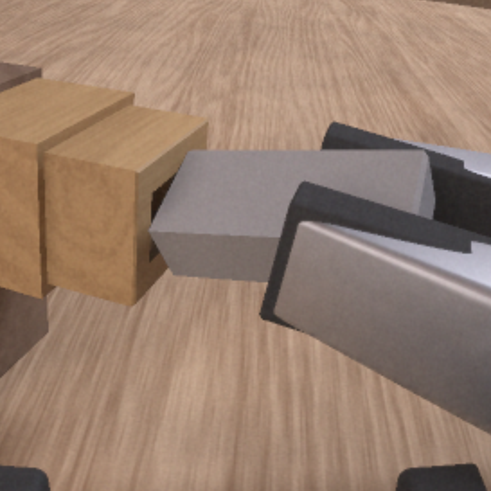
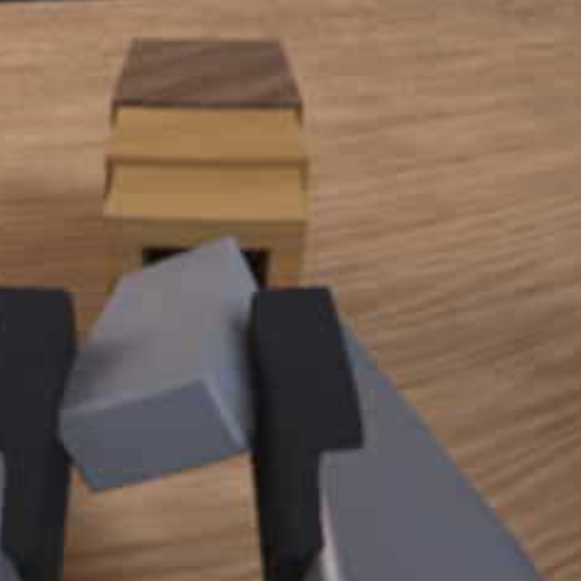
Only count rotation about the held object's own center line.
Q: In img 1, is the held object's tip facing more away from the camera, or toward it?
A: Away
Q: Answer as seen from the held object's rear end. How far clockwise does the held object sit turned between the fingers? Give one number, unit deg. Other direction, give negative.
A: -25
